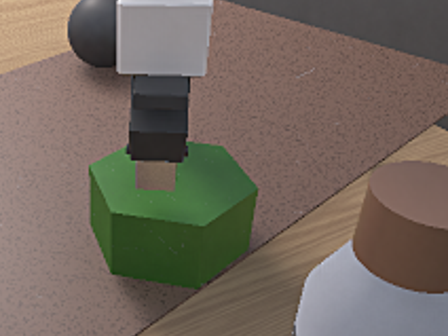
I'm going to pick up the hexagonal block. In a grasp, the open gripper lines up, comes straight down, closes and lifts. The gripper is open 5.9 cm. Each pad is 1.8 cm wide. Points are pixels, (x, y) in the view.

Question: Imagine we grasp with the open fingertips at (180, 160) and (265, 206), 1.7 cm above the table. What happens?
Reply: It slips out as the fingers close.
